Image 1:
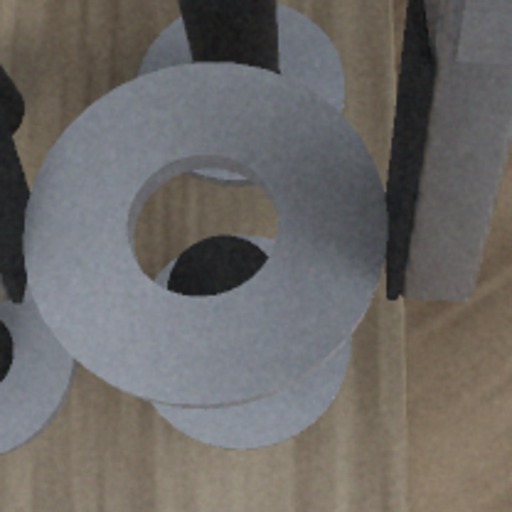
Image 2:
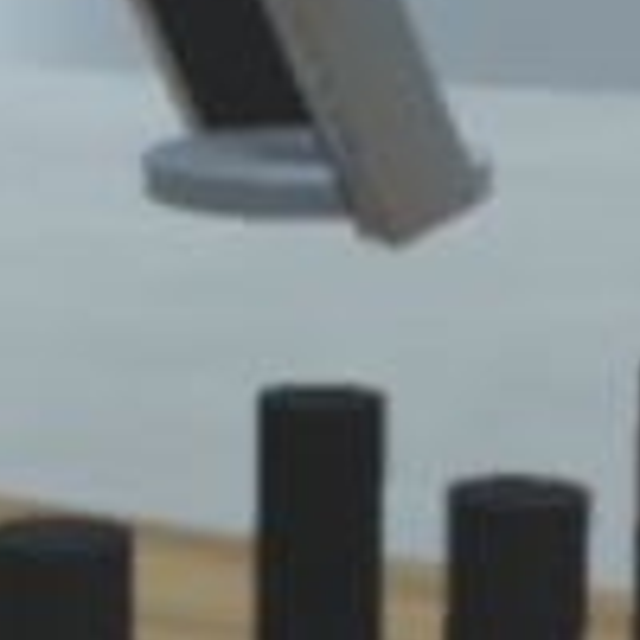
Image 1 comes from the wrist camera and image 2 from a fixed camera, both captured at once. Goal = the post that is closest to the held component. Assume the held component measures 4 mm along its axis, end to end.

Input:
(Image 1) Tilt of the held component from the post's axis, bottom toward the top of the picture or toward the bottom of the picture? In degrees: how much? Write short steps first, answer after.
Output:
Bottom at (206, 235)
10 mm back along its center line: (196, 206)
If it were straight, that would be at (196, 208)
The difference has a component of 2.0 px toward the top of the picture
At about 9.6 px/mm, that's 2.0 / 9.6 = 0.2 mm
Its back end leans asin(0.2 / 10) = 1° that way, so its bottom points toward the bottom of the picture
=> down, 1°

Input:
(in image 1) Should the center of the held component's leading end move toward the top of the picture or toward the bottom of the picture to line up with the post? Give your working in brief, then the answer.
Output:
Bottom at (206, 235), post at (222, 288)
Gap along the axis ≈ 22.9 mm
Pushed straight on, it lands at (222, 282)
Its miss has a component of 5.9 px toward the top of the picture
Scale that way ≈ 7.36 px/mm
Offset = 5.9 / 7.36 = 0.8 mm
=> down
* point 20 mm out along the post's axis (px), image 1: (208, 249)
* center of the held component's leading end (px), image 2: (318, 192)
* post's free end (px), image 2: (321, 395)
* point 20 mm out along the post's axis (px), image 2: (324, 218)
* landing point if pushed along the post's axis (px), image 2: (315, 396)
